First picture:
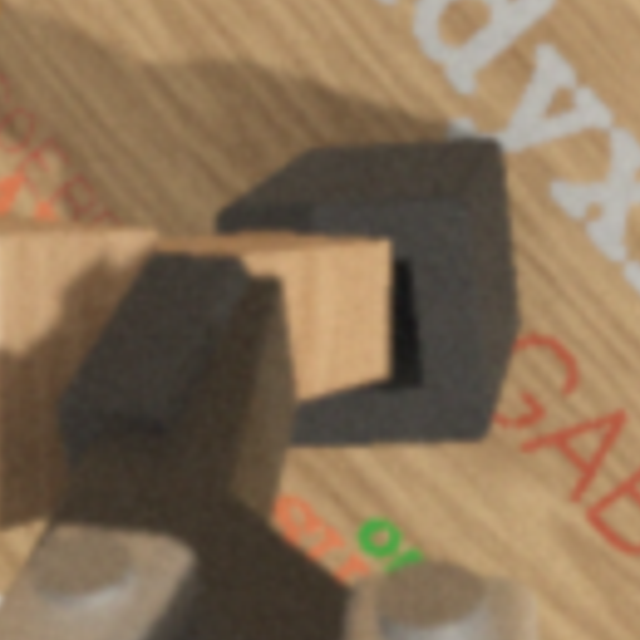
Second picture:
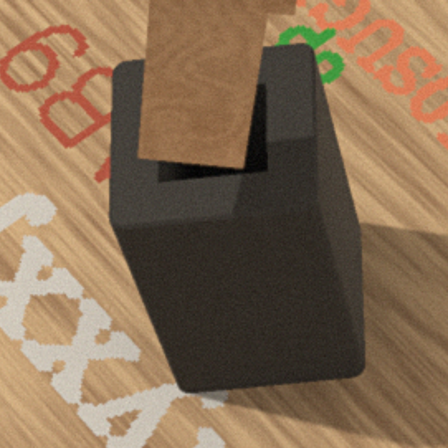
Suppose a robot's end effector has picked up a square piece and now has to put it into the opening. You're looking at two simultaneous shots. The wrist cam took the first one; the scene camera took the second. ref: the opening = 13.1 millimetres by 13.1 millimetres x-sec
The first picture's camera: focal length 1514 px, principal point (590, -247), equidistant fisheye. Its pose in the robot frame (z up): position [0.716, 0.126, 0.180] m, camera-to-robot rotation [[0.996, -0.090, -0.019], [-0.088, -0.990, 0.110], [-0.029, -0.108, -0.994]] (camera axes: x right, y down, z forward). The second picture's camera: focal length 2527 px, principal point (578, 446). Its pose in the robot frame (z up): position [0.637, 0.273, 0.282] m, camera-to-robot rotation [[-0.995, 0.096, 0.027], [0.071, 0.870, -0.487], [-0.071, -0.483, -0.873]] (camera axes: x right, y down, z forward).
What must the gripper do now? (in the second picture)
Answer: Swing the square piece's rear end 11° left and 14° away from the camera, pivoting on its leading end. Roll it 4° counterclockwise, as seen from its rear end. Move the square piece 1.5 mm right and 4.8 mm away from the camera. Then push it straight in.
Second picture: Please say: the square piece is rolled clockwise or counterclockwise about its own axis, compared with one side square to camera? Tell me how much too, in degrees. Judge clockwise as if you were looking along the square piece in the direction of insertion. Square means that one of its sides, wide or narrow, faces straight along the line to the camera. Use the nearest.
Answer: 2° counterclockwise
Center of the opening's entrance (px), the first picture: (350, 327)
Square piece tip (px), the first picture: (326, 303)
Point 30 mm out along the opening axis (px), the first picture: (279, 427)
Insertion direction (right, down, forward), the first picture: [0.03, 0.11, 0.99]
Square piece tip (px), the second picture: (194, 116)
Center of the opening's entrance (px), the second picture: (212, 132)
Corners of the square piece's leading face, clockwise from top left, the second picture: (145, 65), (248, 75), (243, 168), (137, 158)
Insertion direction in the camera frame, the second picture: [0.07, 0.48, 0.87]
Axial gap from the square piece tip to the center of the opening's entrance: 10.0 mm
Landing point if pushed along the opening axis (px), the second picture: (211, 166)
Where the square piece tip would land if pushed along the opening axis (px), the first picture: (346, 278)
